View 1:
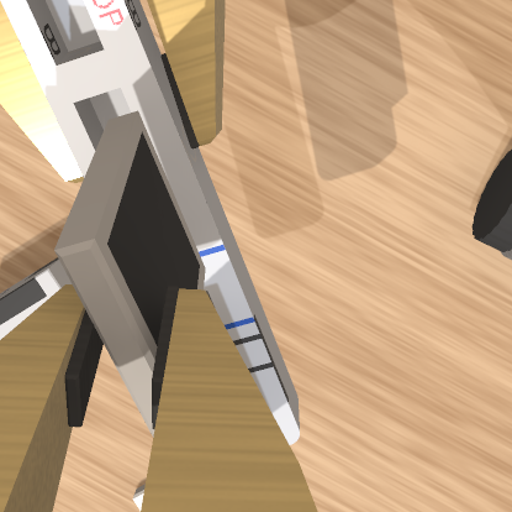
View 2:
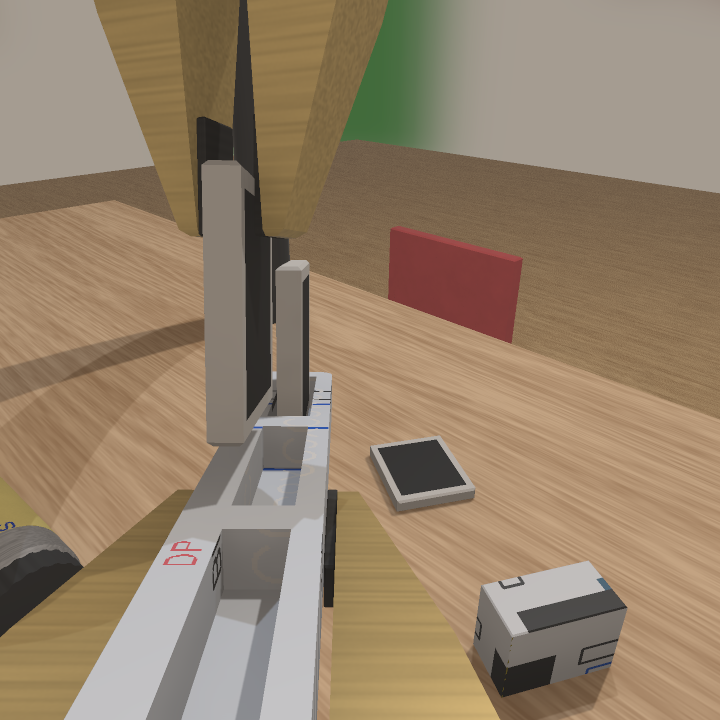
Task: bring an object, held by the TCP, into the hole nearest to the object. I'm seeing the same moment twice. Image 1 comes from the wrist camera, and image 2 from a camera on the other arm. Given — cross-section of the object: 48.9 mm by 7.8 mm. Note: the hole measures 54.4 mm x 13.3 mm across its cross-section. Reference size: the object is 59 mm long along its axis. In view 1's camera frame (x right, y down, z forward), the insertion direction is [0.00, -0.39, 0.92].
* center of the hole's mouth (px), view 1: [136, 185]
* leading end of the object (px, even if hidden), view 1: [159, 195]
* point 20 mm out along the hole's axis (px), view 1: [123, 220]
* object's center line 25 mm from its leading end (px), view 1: [147, 250]
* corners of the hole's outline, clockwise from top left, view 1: [73, 102], [120, 87], [194, 260], [151, 273]
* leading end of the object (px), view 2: [244, 420]
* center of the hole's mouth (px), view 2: [276, 459]
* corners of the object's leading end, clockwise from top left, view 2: [248, 401], [268, 401], [239, 446], [213, 446]
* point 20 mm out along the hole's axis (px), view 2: [275, 382]
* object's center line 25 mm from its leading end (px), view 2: [243, 320]
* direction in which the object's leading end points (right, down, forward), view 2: [-0.02, 0.99, 0.14]
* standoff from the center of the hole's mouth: 9.9 mm
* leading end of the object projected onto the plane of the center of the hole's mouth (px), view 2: [245, 457]
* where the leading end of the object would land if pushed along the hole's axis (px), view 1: [164, 179]
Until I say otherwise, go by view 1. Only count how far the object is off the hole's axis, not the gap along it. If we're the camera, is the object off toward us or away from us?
toward us
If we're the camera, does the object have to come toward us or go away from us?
away from us
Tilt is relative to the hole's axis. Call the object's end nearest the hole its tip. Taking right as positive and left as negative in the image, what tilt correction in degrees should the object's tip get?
2°
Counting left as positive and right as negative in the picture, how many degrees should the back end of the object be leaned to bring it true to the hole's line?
2°
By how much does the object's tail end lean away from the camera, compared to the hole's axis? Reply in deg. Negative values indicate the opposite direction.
3
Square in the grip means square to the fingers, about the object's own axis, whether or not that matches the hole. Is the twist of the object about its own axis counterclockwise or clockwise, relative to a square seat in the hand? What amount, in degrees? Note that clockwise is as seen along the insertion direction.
21° counterclockwise
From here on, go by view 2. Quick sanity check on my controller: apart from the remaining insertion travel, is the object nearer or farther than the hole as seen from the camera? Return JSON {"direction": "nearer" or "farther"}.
{"direction": "farther"}
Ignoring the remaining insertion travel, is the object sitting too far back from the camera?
Yes.
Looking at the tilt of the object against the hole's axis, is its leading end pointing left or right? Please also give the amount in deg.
1° left
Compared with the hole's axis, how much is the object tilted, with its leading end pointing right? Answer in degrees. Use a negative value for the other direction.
-1
